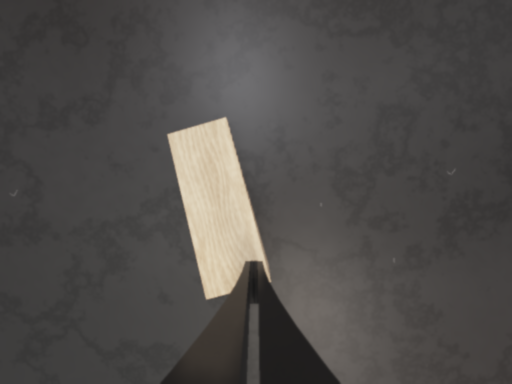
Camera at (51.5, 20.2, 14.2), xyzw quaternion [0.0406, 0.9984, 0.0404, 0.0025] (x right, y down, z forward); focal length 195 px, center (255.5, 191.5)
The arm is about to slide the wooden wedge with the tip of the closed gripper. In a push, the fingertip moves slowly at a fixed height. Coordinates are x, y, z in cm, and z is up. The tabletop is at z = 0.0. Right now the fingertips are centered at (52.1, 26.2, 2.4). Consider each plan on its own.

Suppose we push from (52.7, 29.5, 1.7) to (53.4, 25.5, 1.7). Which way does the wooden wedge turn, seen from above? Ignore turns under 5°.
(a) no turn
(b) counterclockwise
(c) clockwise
a

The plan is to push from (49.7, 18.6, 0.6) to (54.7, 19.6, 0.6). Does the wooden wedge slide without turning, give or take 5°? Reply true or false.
false

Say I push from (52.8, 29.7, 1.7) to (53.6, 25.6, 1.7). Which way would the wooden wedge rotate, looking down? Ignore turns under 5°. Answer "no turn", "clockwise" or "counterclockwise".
no turn

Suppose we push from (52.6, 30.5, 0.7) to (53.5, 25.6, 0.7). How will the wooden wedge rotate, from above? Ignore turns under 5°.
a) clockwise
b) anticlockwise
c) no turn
c

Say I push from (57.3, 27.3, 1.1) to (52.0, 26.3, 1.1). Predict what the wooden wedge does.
It slides, and turns counterclockwise by about 35° (seen from above).

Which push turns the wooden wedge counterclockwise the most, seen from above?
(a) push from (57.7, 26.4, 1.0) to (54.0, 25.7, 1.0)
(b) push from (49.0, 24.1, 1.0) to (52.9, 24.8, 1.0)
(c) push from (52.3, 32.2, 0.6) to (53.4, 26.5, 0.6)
(a)
